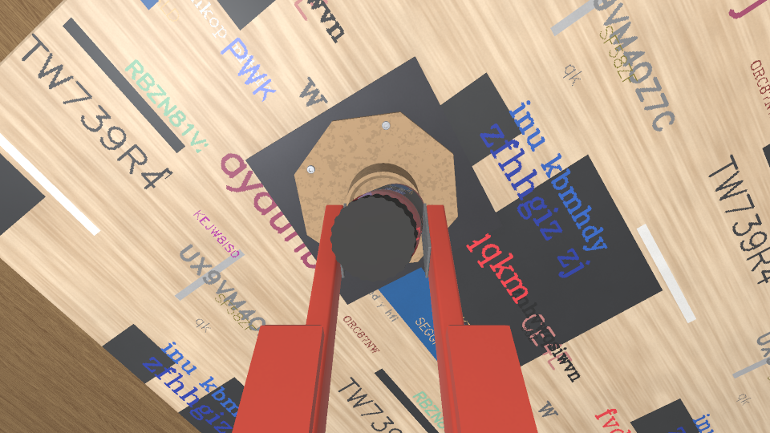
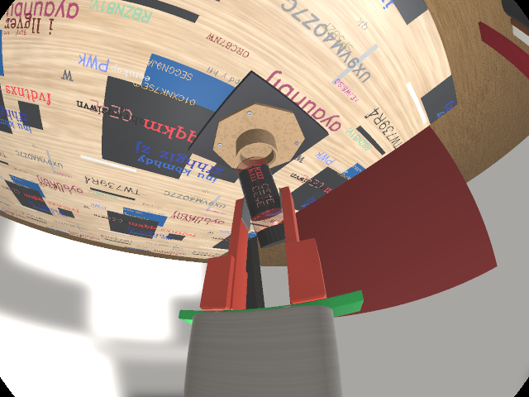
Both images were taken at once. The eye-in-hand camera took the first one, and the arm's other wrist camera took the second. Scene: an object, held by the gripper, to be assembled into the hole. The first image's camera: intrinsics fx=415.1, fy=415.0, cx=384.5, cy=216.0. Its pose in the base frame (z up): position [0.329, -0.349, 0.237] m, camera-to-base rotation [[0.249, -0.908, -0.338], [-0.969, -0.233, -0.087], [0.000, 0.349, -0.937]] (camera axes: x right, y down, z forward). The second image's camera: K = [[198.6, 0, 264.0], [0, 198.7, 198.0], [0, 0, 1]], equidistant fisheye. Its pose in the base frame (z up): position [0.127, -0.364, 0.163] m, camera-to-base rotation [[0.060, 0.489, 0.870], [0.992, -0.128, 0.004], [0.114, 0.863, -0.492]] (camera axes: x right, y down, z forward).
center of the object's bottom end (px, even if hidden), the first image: (396, 212)
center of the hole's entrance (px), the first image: (383, 209)
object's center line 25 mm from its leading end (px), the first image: (390, 219)
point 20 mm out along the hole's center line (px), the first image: (383, 223)
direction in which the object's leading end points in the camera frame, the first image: [0.13, -0.13, 0.98]
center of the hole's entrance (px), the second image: (257, 157)
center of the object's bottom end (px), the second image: (251, 164)
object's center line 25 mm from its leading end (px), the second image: (259, 189)
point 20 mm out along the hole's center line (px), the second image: (259, 175)
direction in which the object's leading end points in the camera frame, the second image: [-0.30, -0.90, 0.31]
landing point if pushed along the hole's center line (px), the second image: (250, 159)
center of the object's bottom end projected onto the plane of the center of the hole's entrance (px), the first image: (396, 208)
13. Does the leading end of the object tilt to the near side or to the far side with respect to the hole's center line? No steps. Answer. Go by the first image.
far side
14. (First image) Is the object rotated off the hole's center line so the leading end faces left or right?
right
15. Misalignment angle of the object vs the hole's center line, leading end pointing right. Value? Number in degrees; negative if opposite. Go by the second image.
-11
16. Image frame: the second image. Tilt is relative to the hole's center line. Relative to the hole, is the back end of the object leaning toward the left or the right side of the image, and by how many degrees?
Toward the right side, 11 degrees
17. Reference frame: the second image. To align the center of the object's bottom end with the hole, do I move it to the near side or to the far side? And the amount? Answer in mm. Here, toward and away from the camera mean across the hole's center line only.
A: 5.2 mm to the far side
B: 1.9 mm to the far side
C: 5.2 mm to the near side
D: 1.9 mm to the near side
D
